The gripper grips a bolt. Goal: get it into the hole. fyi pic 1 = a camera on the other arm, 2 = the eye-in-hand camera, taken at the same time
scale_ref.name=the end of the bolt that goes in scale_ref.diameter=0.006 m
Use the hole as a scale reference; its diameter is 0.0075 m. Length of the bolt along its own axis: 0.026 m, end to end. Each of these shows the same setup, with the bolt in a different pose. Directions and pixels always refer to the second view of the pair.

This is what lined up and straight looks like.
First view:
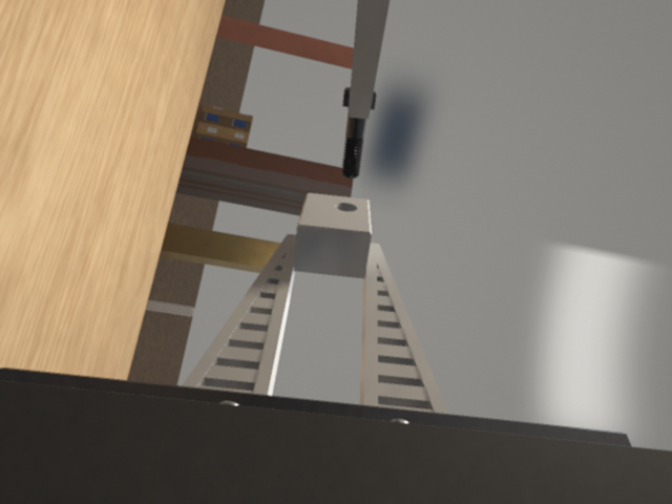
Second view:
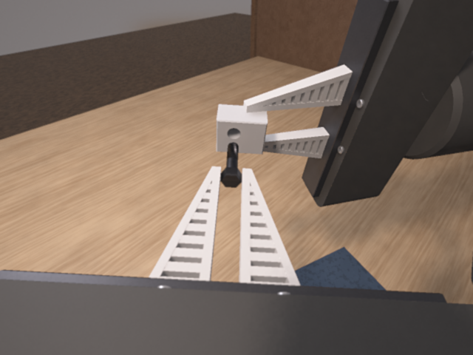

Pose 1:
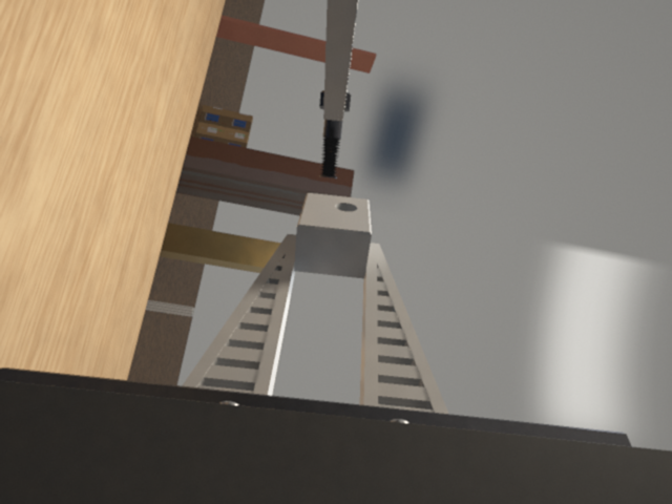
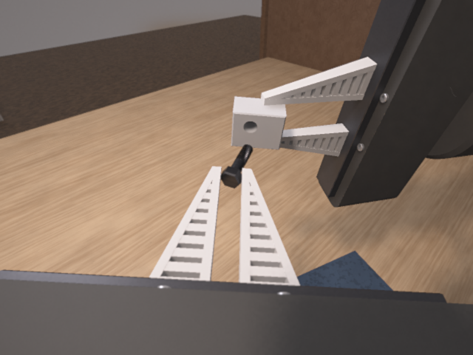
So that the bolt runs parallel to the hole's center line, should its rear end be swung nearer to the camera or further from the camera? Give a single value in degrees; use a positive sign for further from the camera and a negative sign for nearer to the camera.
0

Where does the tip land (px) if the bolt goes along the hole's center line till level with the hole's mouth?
(248, 137)

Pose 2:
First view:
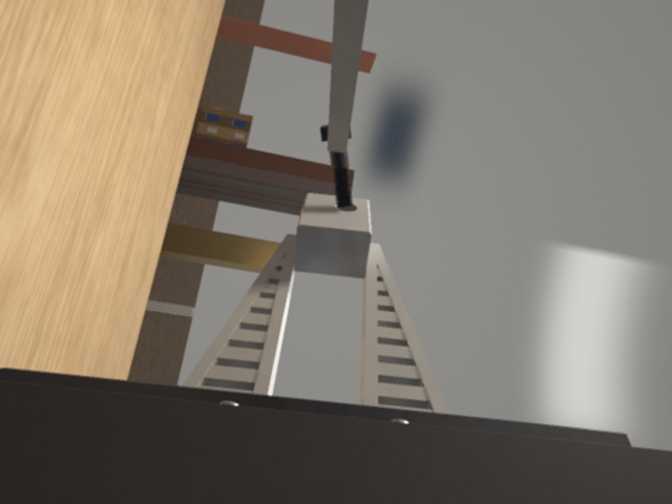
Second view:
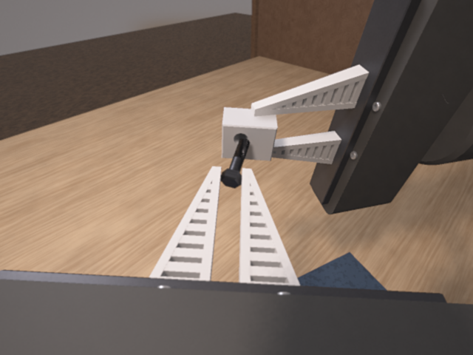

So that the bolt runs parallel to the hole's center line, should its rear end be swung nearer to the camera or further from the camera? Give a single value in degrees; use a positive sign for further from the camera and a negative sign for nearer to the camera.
-13

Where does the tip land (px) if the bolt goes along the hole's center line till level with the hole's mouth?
(244, 140)
